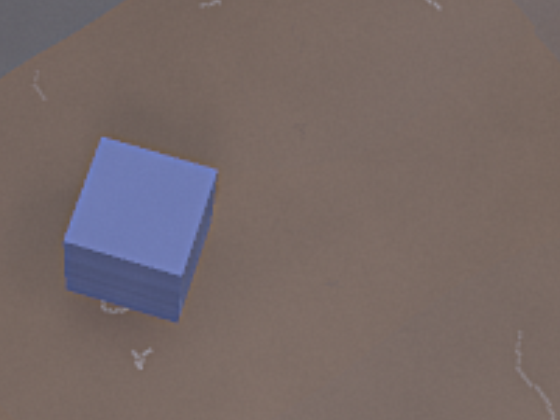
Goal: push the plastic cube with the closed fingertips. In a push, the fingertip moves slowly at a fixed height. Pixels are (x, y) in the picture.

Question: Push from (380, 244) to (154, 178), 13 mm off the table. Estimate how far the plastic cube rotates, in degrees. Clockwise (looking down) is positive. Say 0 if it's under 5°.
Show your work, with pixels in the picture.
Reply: In the picture, it goes mostly left.
The center of mass is at (140, 231).
The push's line passes above the center of mass.
Pushing left, above the center of mass, turns it counterclockwise.
Answer: -54
